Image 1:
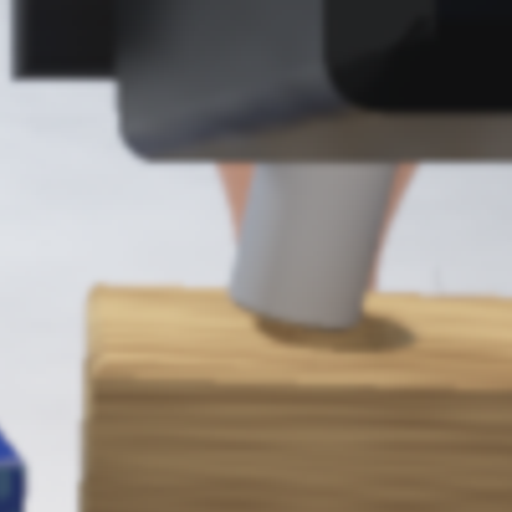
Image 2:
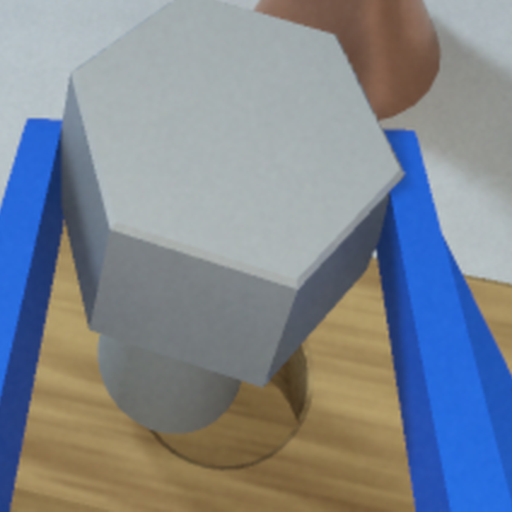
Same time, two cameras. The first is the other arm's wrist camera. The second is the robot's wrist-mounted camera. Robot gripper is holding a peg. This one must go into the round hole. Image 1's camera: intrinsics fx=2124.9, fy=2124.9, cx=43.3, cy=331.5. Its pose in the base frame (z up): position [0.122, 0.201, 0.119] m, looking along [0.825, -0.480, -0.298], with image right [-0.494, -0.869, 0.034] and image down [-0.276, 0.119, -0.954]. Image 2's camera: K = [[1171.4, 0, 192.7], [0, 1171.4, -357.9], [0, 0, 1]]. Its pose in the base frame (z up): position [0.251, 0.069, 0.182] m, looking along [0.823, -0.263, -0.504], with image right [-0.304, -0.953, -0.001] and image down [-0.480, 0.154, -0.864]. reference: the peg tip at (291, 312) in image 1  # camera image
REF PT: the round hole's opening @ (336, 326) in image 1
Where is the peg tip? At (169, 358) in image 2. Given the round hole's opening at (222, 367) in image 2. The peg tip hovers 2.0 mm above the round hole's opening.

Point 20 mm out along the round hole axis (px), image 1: (349, 168)
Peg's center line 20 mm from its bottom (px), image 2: (198, 253)
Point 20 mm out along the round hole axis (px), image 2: (224, 263)
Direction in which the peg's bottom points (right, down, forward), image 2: [-0.16, 0.85, 0.50]
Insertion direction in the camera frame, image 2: [0.00, 0.86, 0.50]
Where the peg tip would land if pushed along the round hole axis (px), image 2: (169, 368)
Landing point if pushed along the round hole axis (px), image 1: (290, 328)
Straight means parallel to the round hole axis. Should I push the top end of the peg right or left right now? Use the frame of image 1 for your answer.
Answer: Left
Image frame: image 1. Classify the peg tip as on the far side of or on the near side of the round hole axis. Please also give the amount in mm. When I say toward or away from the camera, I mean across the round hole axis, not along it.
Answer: 2.1 mm to the near side
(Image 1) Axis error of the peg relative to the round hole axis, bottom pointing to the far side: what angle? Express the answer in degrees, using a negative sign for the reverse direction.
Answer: -3
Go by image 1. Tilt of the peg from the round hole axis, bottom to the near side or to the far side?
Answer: Near side
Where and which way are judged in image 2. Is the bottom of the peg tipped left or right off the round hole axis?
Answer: Left
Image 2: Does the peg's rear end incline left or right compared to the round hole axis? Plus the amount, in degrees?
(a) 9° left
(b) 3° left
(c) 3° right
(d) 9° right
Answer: d
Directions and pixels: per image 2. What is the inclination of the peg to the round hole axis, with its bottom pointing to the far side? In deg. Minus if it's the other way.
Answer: 0
